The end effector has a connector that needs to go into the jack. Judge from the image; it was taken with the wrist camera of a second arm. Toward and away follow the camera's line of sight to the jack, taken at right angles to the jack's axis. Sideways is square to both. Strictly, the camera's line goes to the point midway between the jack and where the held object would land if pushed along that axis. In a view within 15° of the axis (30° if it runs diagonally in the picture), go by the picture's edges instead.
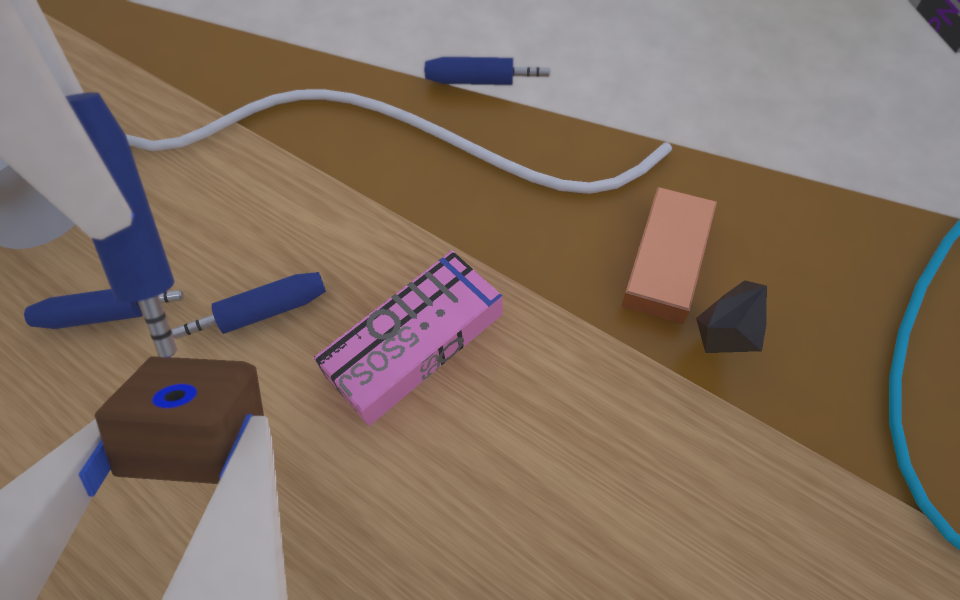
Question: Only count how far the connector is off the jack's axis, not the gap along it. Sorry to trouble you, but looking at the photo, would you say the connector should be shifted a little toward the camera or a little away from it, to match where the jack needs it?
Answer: away

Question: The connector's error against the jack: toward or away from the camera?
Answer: Toward

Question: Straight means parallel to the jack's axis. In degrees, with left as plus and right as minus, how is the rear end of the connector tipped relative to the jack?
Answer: +5.5°
